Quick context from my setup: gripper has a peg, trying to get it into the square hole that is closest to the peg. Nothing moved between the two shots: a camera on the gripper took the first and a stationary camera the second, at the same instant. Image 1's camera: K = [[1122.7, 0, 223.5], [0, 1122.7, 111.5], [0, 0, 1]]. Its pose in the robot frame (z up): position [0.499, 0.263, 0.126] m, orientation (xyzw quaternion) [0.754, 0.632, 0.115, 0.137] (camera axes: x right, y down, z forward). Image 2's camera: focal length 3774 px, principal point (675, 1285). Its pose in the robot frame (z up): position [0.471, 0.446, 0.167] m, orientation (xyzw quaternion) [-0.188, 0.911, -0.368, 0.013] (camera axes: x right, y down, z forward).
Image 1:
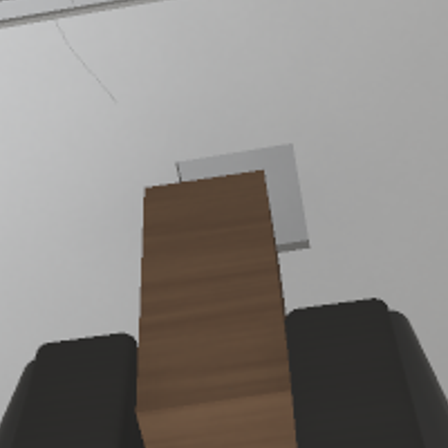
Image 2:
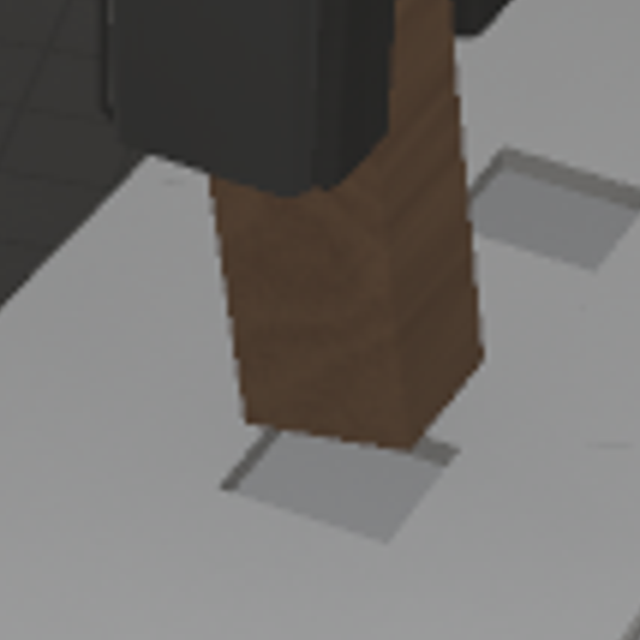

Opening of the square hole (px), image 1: (243, 205)
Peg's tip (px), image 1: (213, 227)
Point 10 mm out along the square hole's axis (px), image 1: (245, 251)
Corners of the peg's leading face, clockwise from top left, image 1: (144, 187), (263, 169), (279, 264), (165, 281)
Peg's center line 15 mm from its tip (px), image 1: (219, 328)
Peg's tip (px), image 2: (365, 391)
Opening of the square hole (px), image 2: (340, 467)
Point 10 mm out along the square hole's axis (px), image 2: (348, 335)
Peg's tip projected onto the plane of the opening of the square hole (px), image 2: (362, 444)
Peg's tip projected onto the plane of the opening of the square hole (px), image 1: (213, 209)

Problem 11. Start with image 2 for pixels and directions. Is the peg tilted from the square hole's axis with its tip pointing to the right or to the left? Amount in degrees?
Right, 9.4°

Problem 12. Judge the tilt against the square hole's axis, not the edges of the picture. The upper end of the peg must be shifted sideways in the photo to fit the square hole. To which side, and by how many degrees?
Right, 9.4°

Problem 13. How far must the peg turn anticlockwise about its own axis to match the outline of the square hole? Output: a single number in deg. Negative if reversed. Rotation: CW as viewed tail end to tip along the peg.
1.1

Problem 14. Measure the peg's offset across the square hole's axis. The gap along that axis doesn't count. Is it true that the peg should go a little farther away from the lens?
No

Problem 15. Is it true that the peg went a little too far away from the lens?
Yes

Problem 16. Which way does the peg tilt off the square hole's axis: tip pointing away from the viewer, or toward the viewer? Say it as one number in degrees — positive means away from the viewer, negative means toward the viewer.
-3.2

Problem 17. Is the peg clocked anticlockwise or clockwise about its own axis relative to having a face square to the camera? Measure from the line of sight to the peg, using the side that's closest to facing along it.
Clockwise

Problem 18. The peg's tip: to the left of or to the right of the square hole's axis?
Right

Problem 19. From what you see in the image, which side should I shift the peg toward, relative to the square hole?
The left
